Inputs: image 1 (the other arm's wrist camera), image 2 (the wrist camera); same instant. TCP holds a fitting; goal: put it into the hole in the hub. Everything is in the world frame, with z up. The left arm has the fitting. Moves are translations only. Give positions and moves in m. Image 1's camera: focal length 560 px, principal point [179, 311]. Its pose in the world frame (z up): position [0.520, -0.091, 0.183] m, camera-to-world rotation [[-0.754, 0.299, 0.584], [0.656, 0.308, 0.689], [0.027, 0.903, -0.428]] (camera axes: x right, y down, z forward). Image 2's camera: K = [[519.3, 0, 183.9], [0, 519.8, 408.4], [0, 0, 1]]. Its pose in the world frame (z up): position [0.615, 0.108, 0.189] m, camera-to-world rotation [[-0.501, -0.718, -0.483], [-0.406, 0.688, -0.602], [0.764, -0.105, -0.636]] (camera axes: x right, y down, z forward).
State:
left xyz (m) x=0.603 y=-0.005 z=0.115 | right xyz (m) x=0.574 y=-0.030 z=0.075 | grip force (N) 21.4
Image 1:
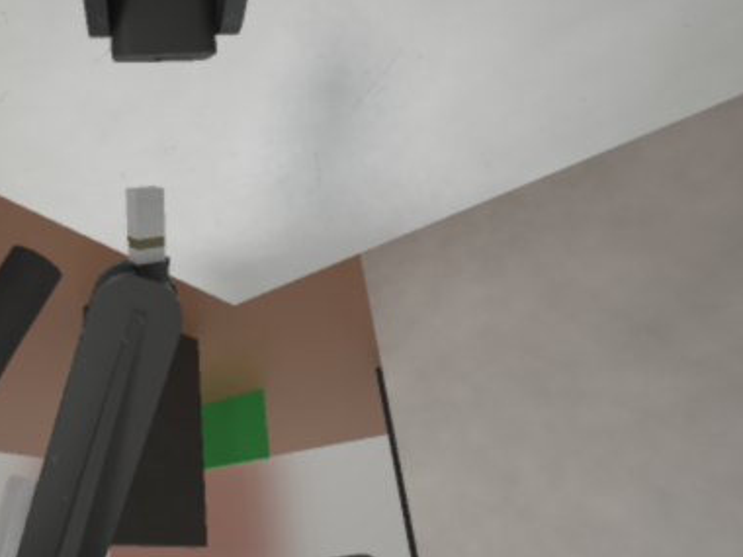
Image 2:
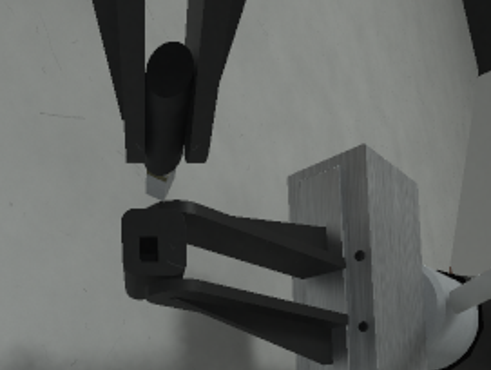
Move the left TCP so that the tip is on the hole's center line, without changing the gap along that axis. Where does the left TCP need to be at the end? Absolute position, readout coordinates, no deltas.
x=0.599 y=0.002 z=0.112
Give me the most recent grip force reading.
21.4 N
